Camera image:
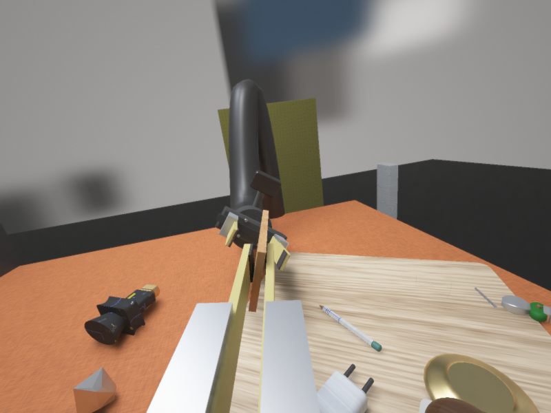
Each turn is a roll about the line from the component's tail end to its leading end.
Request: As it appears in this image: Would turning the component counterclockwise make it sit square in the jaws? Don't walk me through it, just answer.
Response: Yes
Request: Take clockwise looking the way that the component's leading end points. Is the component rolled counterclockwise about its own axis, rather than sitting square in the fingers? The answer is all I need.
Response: No
